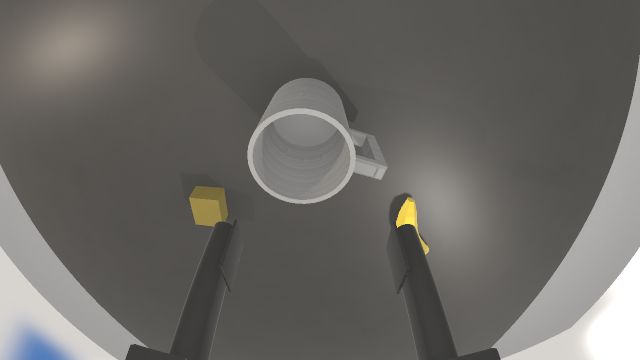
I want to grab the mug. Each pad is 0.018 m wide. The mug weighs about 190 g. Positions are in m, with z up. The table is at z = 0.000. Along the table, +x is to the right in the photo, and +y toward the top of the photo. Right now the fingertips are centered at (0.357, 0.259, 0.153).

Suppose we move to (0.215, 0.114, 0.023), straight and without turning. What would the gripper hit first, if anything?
Nothing
